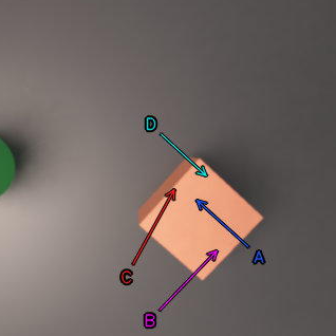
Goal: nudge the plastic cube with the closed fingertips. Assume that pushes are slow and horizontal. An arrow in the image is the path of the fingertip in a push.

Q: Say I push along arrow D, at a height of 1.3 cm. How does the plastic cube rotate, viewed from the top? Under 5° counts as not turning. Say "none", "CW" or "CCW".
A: CW
